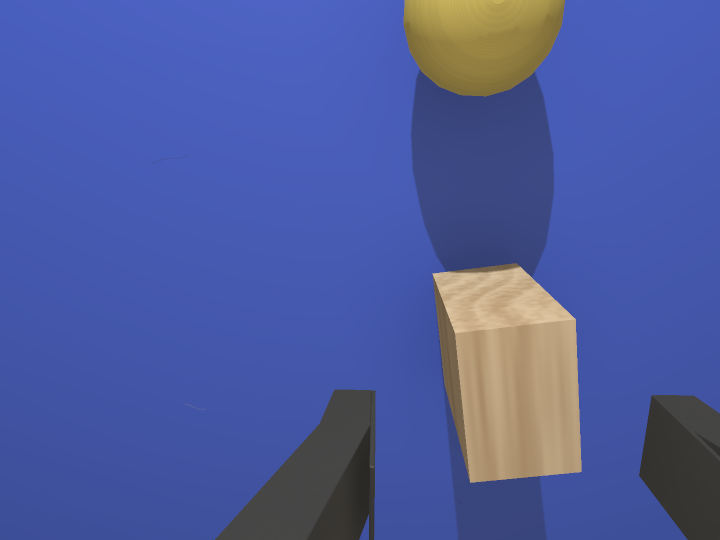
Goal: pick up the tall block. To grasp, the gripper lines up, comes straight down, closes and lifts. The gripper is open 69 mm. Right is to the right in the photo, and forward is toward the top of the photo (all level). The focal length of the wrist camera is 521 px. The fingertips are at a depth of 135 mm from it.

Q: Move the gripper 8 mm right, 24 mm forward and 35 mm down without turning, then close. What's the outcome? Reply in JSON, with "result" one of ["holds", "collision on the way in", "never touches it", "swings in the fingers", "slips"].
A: {"result": "holds"}

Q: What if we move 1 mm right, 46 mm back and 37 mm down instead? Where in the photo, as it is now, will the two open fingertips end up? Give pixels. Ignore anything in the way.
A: (376, 488) and (575, 493)

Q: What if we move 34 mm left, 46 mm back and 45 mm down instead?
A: (284, 472) and (472, 476)
